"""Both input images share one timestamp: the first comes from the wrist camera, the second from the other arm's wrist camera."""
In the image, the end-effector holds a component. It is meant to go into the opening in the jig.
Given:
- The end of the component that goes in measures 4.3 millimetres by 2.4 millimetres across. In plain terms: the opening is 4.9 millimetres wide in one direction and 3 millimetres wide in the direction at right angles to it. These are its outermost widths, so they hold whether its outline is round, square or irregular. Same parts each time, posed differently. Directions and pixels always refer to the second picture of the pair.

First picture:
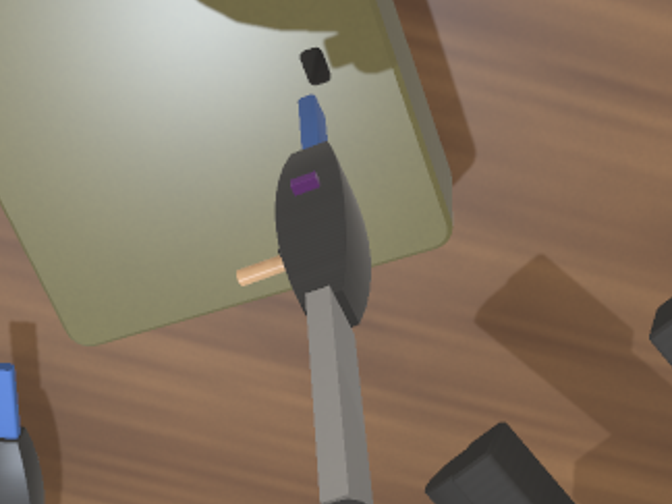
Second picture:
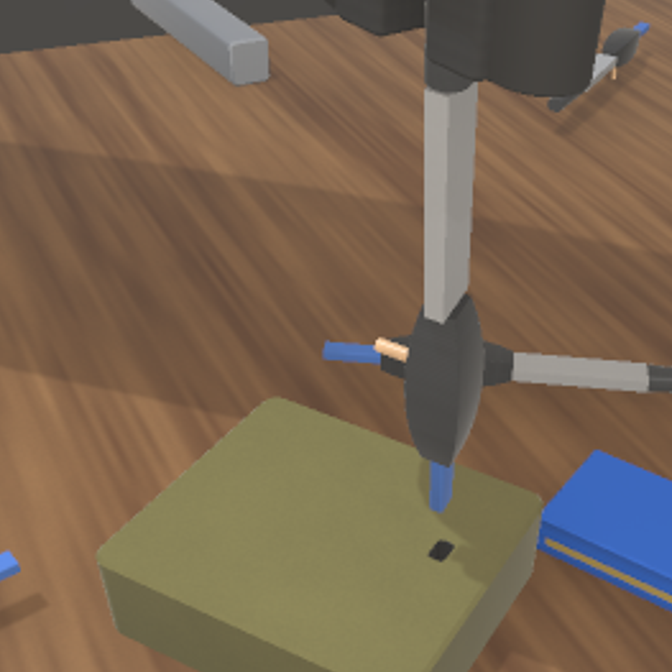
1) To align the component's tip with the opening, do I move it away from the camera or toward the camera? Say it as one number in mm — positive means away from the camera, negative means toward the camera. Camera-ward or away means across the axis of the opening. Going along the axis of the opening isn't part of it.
1.3
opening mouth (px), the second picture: x=441, y=550
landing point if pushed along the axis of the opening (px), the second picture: x=437, y=555

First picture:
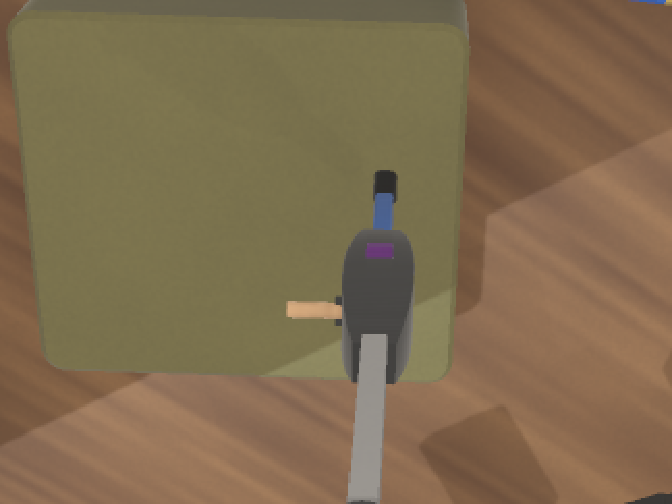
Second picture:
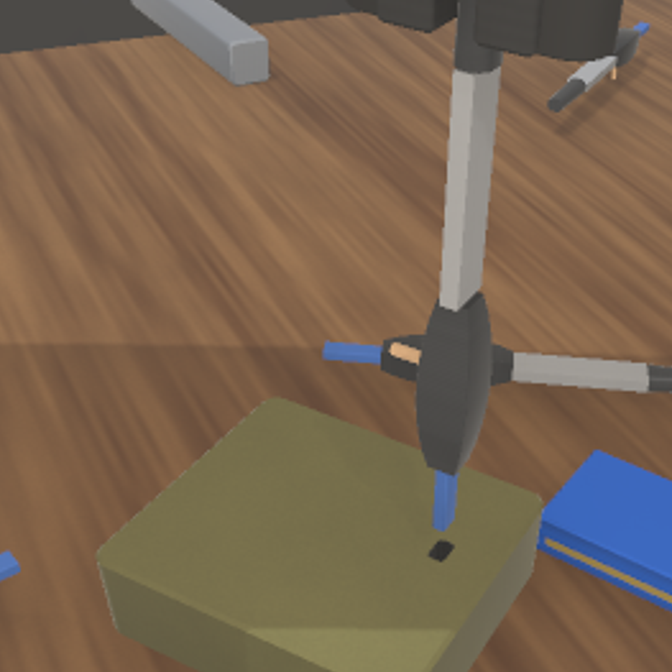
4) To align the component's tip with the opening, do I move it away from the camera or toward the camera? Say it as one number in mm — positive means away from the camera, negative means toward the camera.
0.0
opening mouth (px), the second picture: x=441, y=550
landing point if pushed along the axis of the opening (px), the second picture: x=441, y=550

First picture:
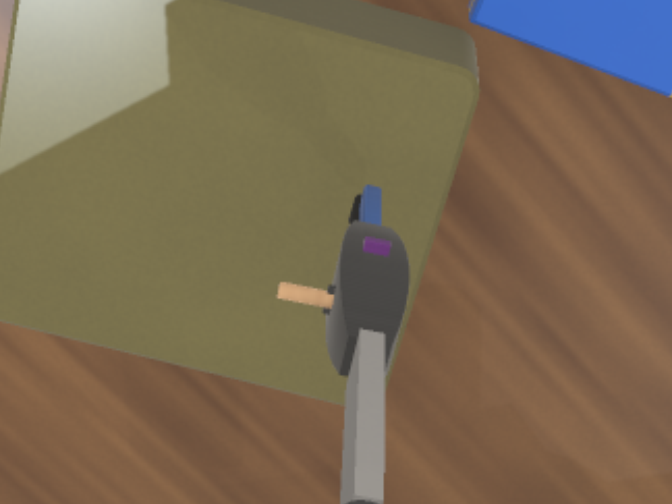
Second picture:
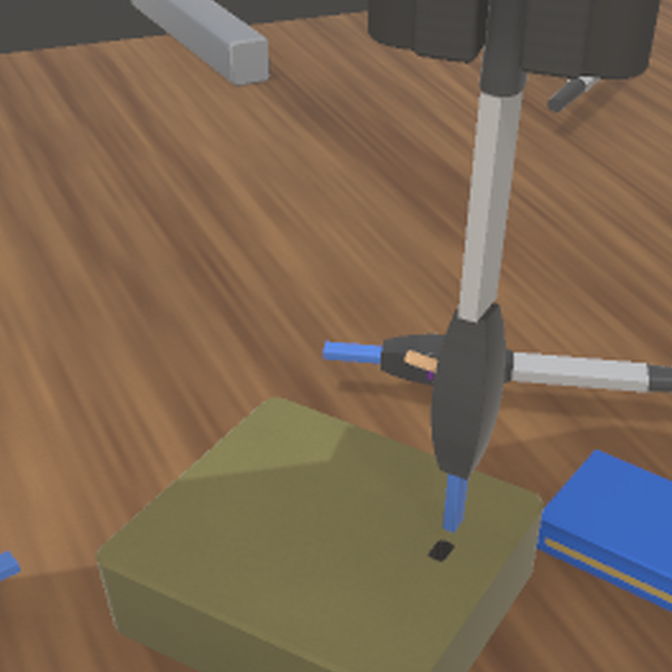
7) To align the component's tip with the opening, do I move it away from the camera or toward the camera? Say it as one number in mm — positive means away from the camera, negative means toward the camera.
-3.1
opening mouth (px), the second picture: x=441, y=550
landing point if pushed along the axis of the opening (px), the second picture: x=451, y=538

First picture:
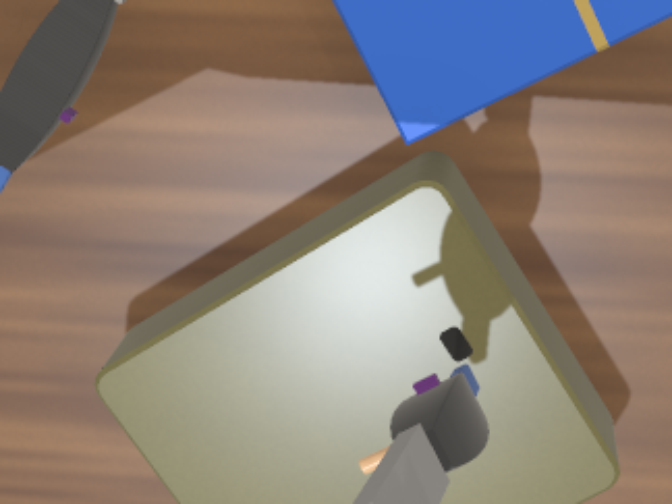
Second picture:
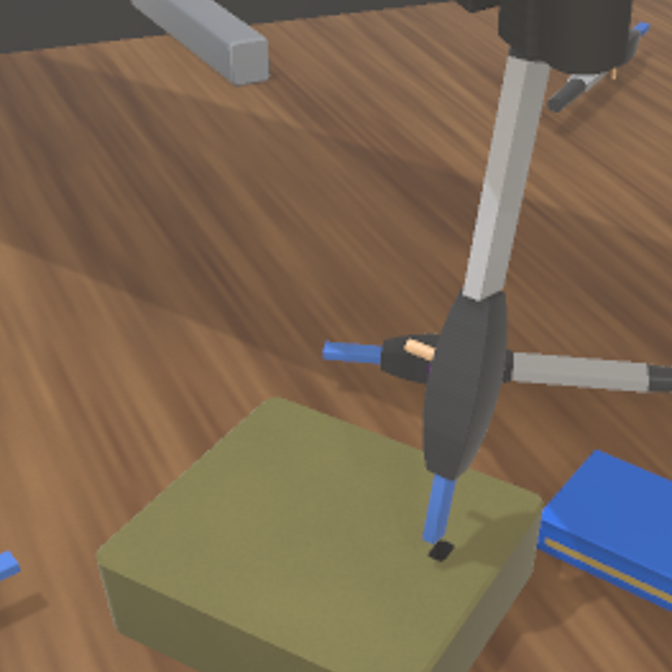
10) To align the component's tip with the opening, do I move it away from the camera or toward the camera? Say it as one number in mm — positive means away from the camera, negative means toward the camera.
3.1
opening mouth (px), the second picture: x=441, y=550
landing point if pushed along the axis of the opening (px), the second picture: x=431, y=562
